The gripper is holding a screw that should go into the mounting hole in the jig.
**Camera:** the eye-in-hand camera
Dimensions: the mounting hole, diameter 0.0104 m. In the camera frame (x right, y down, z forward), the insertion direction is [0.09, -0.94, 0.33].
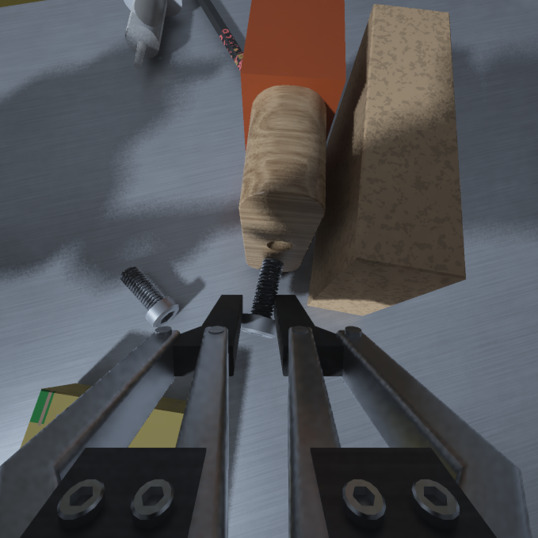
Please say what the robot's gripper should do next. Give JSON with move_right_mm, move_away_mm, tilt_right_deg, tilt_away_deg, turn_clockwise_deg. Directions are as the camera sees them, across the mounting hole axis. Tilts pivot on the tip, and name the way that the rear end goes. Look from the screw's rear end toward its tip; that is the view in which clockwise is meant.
{"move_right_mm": 2.2, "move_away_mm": -16.9, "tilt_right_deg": 8, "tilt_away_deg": 0, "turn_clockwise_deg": 0}
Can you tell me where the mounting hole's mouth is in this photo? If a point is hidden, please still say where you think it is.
(279, 246)
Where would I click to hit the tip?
(273, 261)
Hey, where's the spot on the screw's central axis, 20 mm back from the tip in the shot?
(263, 304)
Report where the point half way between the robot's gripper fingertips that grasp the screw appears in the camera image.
(258, 304)
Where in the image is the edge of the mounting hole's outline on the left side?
(266, 245)
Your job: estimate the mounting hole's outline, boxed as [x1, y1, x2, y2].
[266, 241, 292, 250]
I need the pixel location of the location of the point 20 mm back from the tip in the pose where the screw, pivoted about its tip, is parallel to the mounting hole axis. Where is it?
(270, 306)
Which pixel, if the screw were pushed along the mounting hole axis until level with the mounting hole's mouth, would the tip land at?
(273, 259)
